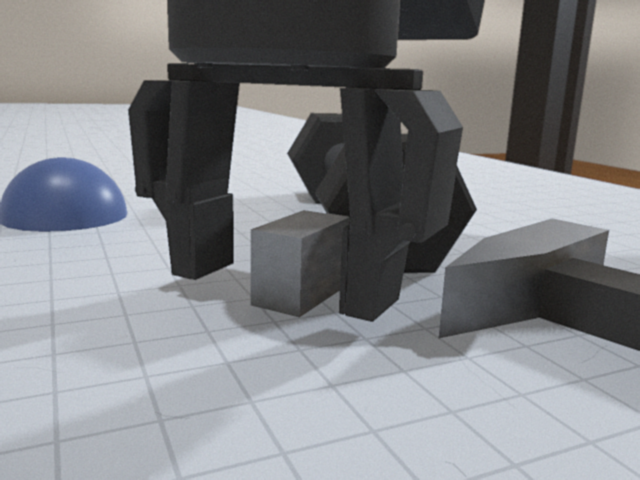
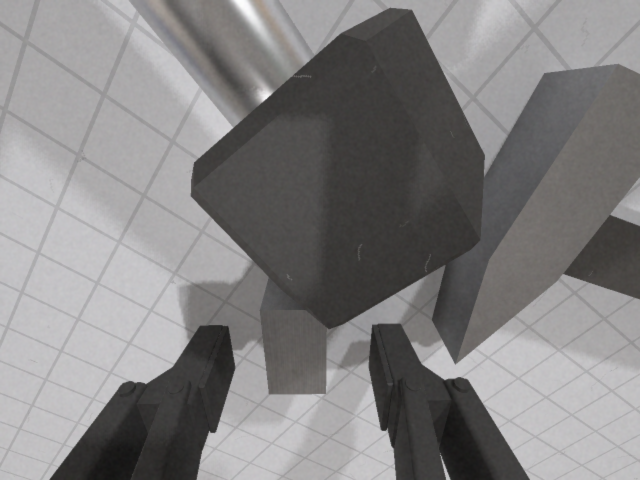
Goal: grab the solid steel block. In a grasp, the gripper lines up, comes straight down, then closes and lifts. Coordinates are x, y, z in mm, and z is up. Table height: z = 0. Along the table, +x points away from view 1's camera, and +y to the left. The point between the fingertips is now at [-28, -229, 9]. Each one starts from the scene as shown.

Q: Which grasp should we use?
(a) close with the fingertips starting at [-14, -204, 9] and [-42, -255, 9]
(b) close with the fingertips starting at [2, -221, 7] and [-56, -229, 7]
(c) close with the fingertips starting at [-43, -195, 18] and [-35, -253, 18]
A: (a)
